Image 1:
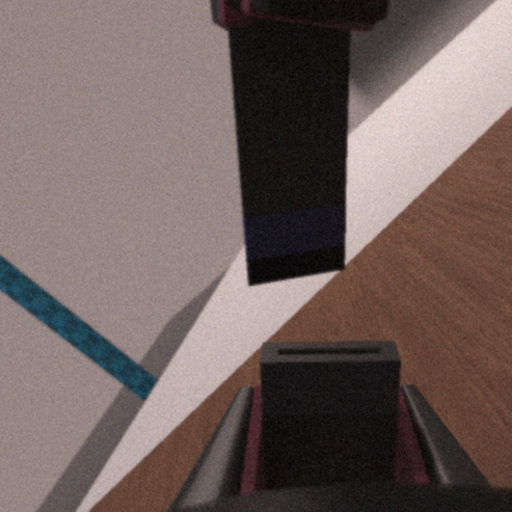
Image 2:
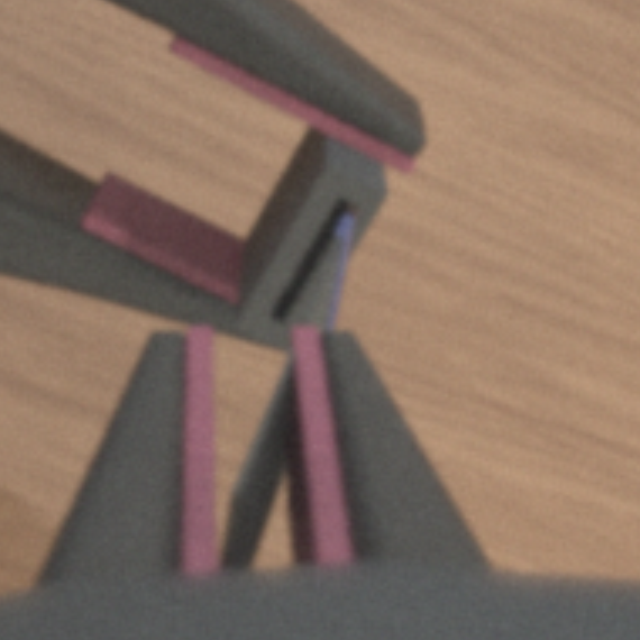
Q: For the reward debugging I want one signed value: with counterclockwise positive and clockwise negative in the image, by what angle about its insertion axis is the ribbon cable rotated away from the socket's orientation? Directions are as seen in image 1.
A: 18.8°
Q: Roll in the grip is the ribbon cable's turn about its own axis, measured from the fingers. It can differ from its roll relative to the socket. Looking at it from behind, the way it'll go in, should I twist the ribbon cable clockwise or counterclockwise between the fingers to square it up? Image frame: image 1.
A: counterclockwise
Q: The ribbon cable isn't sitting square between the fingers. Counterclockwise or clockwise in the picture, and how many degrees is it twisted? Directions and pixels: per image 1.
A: Clockwise, 8.2°
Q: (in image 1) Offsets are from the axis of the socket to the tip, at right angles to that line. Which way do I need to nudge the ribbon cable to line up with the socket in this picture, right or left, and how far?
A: Right, 4.7 mm
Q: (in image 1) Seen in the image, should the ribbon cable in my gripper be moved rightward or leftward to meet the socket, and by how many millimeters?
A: Rightward, 4.7 mm
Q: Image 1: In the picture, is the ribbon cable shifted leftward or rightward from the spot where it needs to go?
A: It's shifted leftward.
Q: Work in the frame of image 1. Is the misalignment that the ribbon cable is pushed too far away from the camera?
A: Yes
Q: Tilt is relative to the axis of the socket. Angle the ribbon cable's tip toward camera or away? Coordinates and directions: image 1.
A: toward
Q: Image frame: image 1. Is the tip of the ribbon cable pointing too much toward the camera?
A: No
